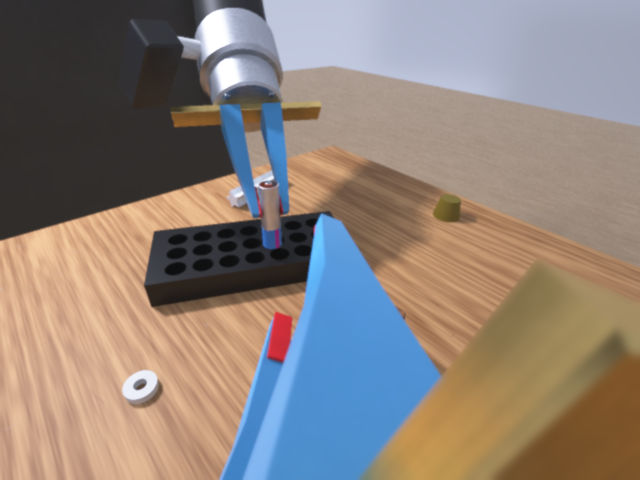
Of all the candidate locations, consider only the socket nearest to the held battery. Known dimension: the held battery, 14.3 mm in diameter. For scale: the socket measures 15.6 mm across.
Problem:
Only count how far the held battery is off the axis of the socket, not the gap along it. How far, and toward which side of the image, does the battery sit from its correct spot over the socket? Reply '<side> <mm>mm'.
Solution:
left 5.2mm
